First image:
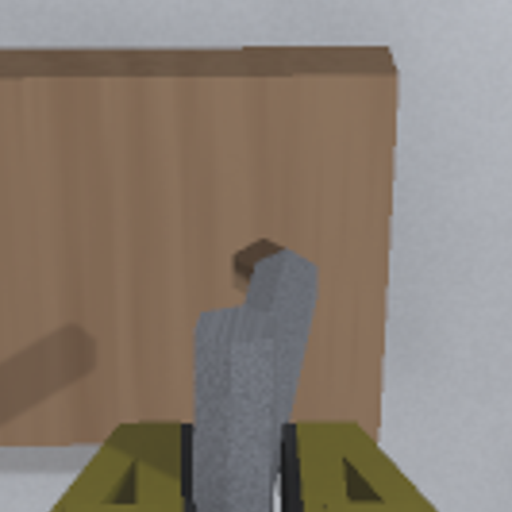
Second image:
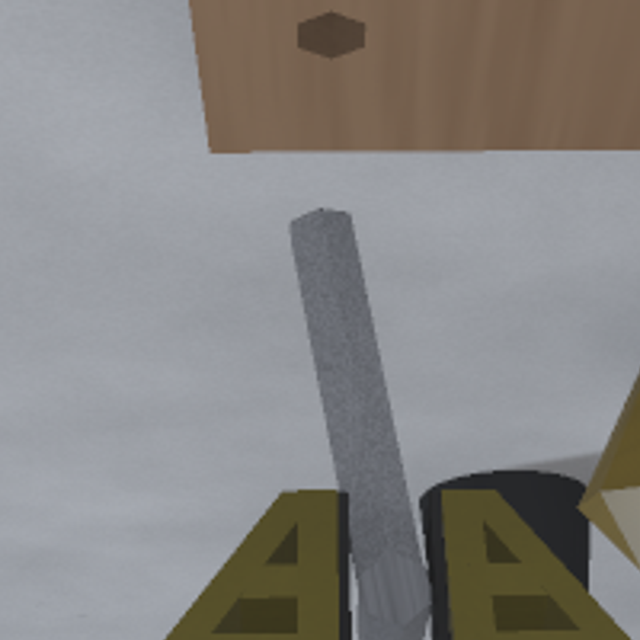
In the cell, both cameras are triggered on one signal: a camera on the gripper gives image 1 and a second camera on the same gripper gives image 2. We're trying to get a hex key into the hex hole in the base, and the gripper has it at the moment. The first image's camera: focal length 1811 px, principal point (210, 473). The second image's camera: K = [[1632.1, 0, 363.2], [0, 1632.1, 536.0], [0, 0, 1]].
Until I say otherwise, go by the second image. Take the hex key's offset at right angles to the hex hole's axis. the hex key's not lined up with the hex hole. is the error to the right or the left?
to the left
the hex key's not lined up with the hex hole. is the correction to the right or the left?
to the right
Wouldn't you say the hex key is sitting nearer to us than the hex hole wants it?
No
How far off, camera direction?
6.5 mm too far from the camera.
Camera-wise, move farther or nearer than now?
Nearer
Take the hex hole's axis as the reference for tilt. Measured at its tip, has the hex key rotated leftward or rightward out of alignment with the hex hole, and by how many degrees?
Leftward, 10°
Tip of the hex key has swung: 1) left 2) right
1
